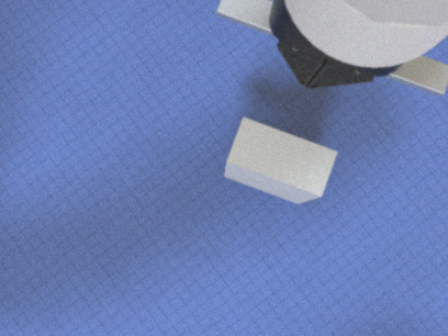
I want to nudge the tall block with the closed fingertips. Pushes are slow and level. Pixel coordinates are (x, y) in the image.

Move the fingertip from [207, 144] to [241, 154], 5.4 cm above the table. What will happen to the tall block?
It slides along with almost no turn.

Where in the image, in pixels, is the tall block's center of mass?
[273, 165]

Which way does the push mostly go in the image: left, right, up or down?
right
